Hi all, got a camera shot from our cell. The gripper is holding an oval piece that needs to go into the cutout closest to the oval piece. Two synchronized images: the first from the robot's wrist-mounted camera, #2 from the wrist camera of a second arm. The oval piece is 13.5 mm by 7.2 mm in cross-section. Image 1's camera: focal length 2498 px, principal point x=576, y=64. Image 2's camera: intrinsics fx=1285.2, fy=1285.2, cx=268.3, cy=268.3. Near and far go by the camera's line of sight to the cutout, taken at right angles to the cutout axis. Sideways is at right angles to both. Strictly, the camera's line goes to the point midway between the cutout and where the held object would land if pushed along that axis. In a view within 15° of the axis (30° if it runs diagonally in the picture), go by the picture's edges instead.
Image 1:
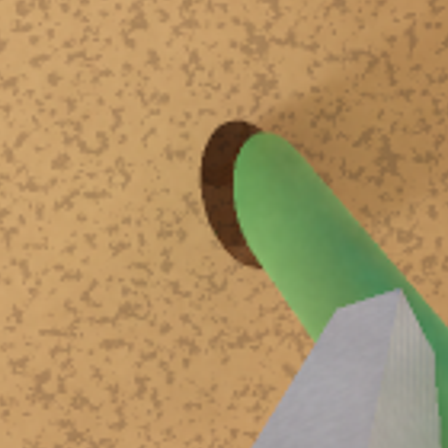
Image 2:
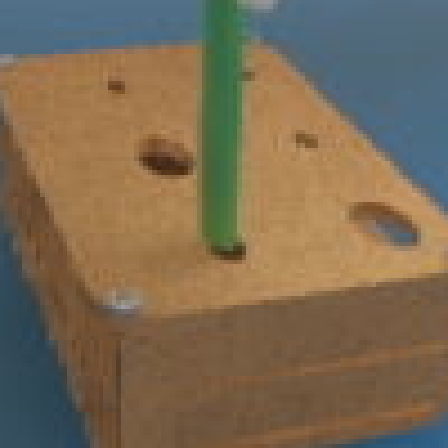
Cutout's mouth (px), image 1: x=248, y=195
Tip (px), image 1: x=279, y=207
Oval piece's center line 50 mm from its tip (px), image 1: x=440, y=418
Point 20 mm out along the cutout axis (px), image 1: x=299, y=290
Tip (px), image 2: x=217, y=232
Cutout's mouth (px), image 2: x=226, y=246
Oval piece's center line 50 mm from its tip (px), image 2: x=223, y=10
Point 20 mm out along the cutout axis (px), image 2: x=228, y=160
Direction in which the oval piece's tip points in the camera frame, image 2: [-0.04, 0.82, 0.58]
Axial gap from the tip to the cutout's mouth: 4 mm
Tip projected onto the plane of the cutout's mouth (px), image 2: x=217, y=247
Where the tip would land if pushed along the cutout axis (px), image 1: x=270, y=191
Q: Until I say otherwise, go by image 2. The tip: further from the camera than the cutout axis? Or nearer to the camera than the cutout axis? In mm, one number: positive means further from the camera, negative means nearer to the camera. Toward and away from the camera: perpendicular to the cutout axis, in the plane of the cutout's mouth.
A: 0
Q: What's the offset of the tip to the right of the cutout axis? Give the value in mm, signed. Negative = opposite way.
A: -2
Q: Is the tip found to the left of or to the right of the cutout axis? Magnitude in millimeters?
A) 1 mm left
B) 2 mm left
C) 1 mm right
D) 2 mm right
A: B
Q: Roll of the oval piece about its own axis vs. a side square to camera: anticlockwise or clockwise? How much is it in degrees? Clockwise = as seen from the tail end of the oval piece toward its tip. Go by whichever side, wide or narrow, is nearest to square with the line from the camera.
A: Hard to tell from this view: somewhere between 7° clockwise and 26° anticlockwise. I'd look again from closer, or from another side.
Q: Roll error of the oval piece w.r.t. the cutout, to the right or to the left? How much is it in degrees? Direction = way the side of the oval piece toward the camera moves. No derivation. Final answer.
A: Right, 1°
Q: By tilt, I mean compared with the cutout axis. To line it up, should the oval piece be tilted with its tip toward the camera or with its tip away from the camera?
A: Tilt it 6° with its tip toward the camera.
